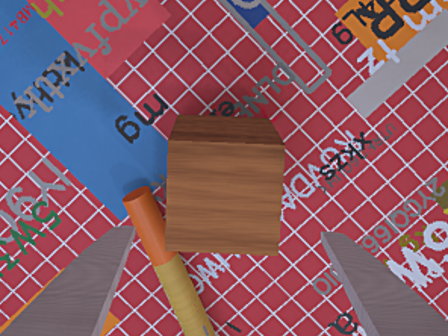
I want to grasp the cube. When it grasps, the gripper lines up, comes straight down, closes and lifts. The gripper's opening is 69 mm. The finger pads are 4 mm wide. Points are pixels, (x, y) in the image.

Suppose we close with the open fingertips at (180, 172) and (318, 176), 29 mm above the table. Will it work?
No.
